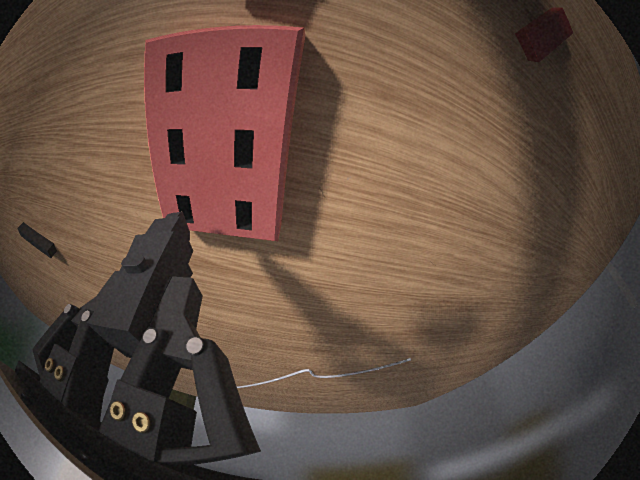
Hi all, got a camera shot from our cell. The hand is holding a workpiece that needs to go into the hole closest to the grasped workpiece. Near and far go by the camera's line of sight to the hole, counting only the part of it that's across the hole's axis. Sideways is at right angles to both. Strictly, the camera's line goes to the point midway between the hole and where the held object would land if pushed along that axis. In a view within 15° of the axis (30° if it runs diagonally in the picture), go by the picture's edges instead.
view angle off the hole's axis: 44°

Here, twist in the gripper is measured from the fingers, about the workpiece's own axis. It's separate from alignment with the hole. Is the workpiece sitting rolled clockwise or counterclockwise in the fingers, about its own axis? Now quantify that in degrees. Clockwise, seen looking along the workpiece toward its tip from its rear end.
0°

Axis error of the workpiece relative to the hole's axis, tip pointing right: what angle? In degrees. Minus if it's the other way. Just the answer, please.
-4
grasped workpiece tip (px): (181, 222)
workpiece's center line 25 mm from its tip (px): (163, 256)
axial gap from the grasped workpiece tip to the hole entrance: 11.4 mm
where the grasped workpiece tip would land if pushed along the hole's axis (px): (190, 209)
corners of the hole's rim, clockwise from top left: (175, 194), (189, 195), (194, 223), (181, 222)

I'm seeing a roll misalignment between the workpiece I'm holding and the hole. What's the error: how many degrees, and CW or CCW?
9° CCW

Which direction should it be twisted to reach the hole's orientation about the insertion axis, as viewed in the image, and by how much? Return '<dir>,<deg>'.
clockwise,9

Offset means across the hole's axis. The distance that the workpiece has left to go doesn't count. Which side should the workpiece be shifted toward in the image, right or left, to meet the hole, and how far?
Left, 2.7 mm
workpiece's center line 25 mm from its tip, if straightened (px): (158, 256)
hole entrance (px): (184, 209)
